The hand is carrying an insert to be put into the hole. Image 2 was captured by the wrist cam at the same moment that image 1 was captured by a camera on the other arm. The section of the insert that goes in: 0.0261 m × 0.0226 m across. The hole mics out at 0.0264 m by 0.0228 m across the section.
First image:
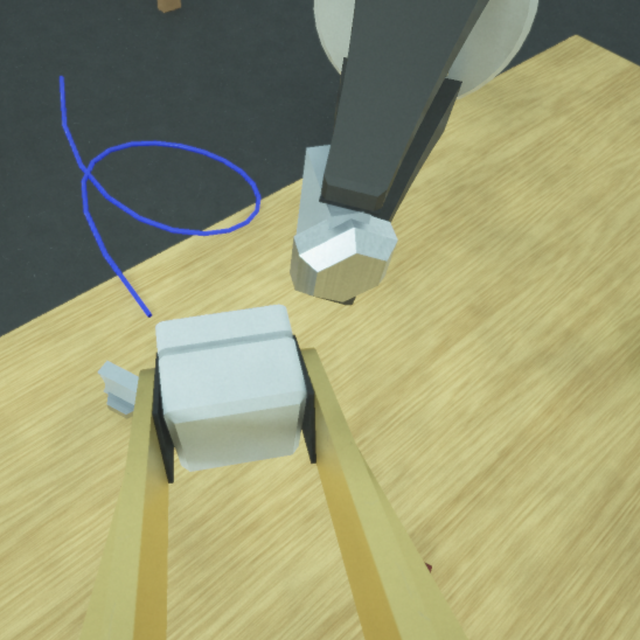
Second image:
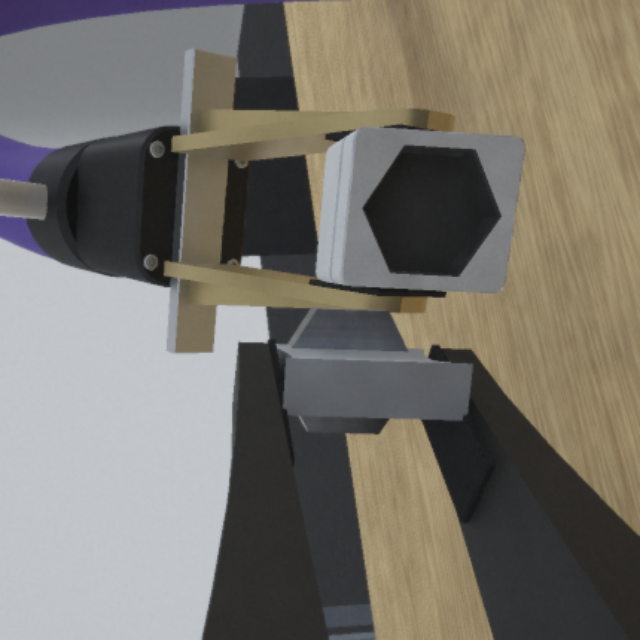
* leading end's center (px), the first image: (349, 279)
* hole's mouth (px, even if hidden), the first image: (224, 350)
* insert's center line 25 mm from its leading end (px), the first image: (320, 200)
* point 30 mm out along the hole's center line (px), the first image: (209, 258)
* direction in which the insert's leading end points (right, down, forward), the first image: [0.19, 0.85, -0.49]
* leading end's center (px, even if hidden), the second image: (337, 366)
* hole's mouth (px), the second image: (432, 212)
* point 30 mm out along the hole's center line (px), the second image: (509, 200)
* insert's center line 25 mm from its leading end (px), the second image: (372, 386)
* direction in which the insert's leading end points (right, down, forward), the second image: [-0.02, -0.18, 0.98]
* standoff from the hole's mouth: 4 mm
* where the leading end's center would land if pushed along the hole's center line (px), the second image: (332, 362)
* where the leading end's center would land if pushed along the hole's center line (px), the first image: (353, 292)

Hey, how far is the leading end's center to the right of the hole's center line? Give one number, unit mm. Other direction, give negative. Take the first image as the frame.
33

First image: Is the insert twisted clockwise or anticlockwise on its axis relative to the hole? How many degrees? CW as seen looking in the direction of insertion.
anticlockwise, 1°

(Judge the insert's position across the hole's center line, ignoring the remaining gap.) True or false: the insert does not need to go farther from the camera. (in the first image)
False

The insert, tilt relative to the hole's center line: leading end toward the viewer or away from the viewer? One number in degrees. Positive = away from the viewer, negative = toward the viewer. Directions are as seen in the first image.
2

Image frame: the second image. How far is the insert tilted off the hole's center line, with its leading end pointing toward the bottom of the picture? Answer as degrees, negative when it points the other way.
1

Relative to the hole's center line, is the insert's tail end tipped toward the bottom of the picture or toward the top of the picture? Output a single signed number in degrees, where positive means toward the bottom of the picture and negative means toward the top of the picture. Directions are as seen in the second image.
-1
